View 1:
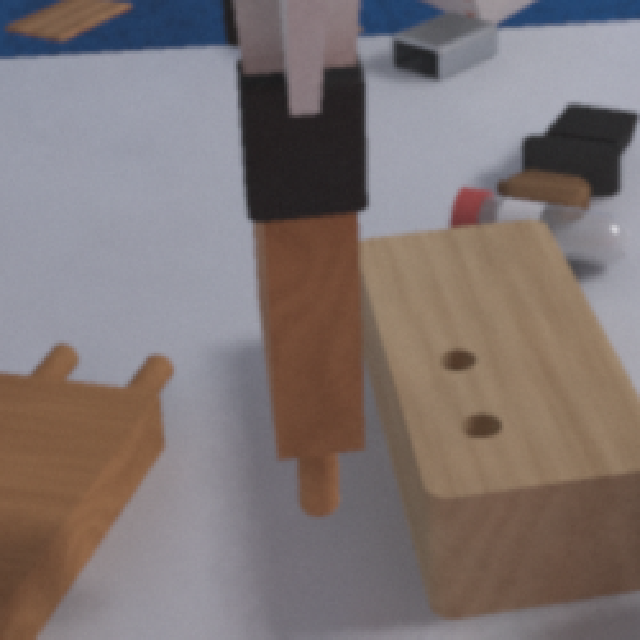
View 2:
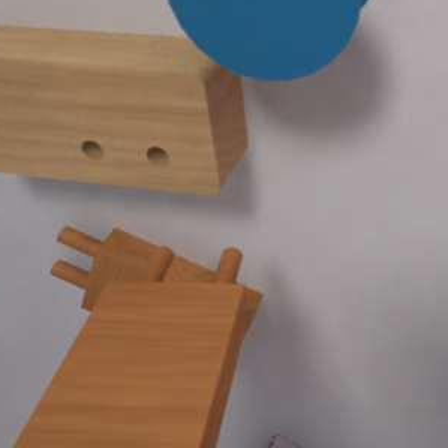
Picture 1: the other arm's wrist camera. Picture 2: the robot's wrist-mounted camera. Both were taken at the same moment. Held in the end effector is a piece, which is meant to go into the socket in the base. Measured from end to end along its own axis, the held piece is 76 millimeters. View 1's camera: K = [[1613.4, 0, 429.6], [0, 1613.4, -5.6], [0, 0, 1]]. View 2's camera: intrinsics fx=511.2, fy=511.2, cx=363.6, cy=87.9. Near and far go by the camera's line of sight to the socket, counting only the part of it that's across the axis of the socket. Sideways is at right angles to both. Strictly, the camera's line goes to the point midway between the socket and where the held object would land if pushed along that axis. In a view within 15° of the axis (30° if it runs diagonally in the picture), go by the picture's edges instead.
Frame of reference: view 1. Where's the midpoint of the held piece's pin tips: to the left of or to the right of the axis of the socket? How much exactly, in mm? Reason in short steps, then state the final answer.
Tip at (312, 456), socket at (469, 391)
Gap along the axis ≈ 6.0 mm
Pushed straight in, it lands at (314, 490)
Its miss has a component of 158.7 px to the left
Scale that way ≈ 6.39 px/mm
Offset = 158.7 / 6.39 = 24.8 mm
So: Left, 24.8 mm
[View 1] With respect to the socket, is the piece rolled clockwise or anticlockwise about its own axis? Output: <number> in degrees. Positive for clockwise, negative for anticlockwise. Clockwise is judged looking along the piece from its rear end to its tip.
1
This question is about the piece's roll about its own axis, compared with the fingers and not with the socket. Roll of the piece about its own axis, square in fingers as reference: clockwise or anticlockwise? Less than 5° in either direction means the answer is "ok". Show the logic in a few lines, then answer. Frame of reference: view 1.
Across its tip, its midline runs from (293, 458) to (331, 453)
Square in the fingers, that would run from (293, 458) to (331, 453)
So it's rolled about 0°
So: ok
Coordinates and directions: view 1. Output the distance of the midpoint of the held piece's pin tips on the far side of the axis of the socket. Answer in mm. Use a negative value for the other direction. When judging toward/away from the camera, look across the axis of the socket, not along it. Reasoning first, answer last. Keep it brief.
View 1: tip at (312, 456), socket at (469, 391)
View 2: tip at (198, 252), socket at (125, 153)
Let g be the gap along the axis, d the offset away from view 1's camera, and s the offset to the right in view 1
s ≈ -24.9 mm
In view 1 it looks -8.7 mm out along the axis: 0.84 g + 0.55 d + 0.03 s = -8.7
In view 2 it looks 33.9 mm across the axis (down is positive): -0.78 d - 0.62 s = 33.9
Solving: g = 6.0 mm, d = -23.7 mm
So: -23.7
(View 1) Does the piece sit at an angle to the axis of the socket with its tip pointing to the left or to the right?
Left
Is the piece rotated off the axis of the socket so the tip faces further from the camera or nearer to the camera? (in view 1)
Further
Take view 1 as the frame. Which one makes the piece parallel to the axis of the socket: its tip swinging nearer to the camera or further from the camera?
Nearer
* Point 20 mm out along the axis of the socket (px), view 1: (465, 284)
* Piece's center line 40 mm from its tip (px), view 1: (302, 236)
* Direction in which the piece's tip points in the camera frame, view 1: [0.00, 0.89, 0.46]
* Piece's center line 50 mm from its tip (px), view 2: (123, 438)
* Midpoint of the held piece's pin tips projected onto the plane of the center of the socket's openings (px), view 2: (207, 238)
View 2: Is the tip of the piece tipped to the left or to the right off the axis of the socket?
Left
